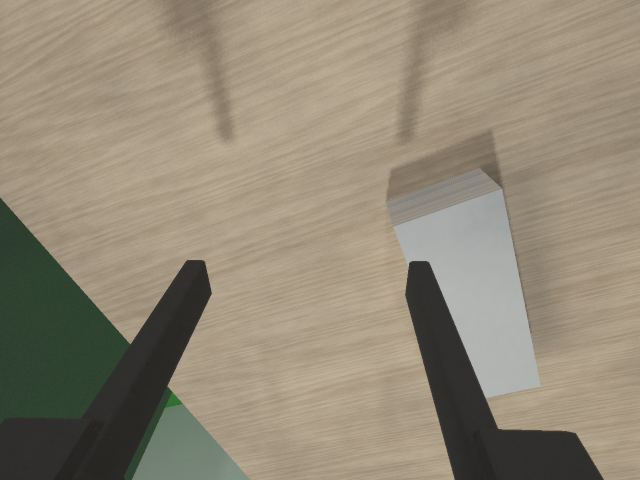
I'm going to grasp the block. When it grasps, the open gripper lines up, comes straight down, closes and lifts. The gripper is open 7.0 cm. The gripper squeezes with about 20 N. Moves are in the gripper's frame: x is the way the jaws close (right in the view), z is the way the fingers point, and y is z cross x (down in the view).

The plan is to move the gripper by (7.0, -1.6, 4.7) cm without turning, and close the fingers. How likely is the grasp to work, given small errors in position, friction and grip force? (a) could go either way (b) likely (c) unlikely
c

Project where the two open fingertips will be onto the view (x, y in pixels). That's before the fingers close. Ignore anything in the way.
(391, 187) and (554, 186)
